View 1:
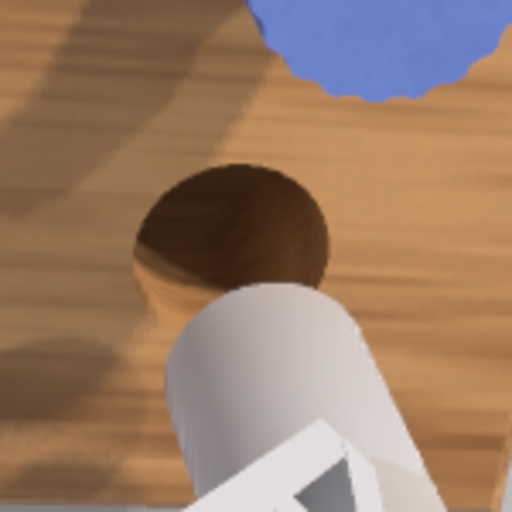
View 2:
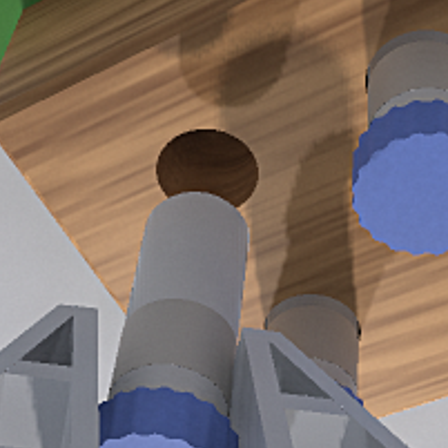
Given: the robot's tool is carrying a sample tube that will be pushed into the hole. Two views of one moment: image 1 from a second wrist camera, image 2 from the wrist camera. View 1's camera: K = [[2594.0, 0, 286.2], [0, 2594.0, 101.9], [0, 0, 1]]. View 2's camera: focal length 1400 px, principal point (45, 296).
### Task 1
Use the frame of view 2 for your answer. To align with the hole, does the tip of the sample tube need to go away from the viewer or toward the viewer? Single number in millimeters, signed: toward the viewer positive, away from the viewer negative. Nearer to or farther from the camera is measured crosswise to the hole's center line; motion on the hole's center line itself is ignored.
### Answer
-0.8
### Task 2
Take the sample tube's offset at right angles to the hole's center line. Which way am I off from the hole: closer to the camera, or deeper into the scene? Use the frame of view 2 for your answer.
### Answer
Closer to the camera.
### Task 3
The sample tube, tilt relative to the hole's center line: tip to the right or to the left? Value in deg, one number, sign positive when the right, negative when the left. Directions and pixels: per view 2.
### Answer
0
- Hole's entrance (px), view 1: (231, 254)
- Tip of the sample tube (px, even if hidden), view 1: (263, 366)
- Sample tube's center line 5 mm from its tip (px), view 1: (280, 410)
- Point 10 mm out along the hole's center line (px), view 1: (263, 332)
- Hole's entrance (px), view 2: (207, 172)
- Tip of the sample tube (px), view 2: (197, 230)
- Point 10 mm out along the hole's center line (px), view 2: (198, 220)
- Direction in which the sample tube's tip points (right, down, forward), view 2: [0.18, -0.62, 0.76]
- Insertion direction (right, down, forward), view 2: [0.18, -0.62, 0.76]
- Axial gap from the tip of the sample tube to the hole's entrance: 13.0 mm
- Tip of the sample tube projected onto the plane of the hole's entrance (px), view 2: (208, 167)
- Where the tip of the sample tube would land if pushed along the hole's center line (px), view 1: (222, 263)
